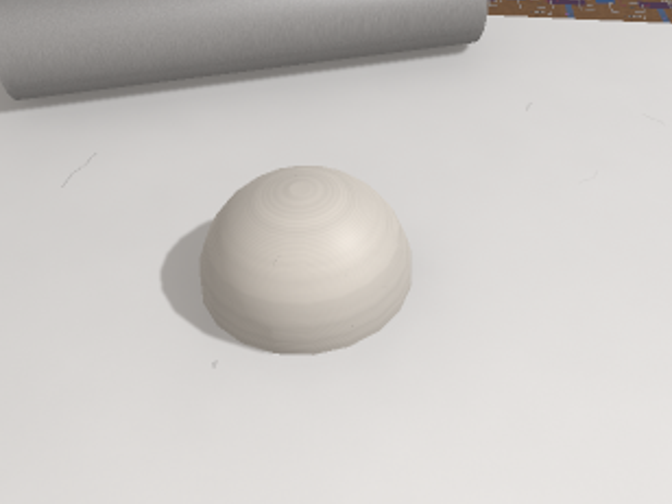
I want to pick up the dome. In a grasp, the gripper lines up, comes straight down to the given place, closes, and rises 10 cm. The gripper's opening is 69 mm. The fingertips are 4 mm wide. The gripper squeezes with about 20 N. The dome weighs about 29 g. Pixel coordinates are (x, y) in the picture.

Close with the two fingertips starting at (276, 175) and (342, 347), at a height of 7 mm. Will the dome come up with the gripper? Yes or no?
Yes
